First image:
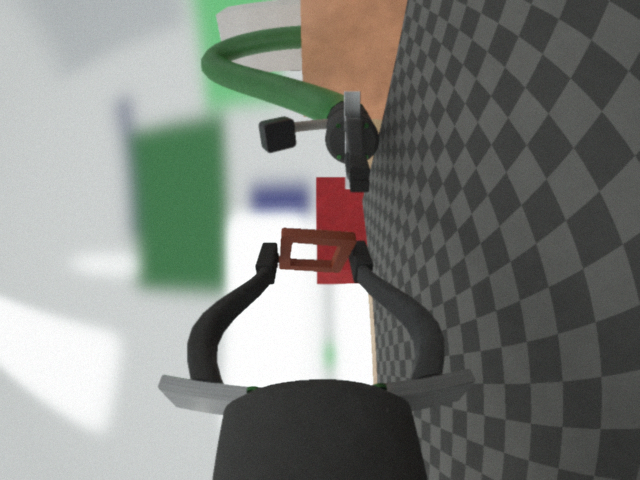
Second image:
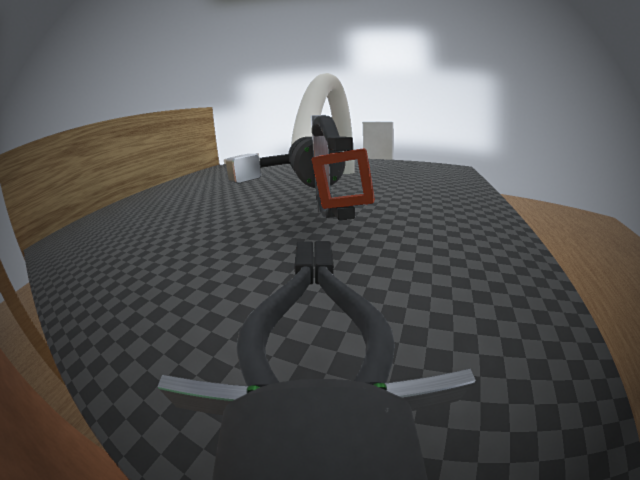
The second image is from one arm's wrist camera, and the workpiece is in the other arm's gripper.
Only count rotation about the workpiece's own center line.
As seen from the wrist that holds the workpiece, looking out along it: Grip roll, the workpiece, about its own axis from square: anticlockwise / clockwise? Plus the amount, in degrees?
9° clockwise
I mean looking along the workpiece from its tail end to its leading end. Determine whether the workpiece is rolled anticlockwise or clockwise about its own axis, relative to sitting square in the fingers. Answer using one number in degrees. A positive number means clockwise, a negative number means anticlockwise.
9
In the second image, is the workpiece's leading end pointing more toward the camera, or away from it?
toward
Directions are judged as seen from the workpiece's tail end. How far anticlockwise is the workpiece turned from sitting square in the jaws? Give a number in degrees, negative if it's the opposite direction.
-9
